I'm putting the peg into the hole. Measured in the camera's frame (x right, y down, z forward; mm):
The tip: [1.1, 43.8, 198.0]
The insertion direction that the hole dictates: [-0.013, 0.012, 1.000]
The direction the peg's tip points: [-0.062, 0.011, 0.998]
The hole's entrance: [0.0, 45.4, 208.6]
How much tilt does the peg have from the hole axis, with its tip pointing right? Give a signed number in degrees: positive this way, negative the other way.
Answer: -3

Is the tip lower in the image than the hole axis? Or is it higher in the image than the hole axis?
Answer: Higher

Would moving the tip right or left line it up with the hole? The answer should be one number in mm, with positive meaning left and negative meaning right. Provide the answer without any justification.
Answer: 1
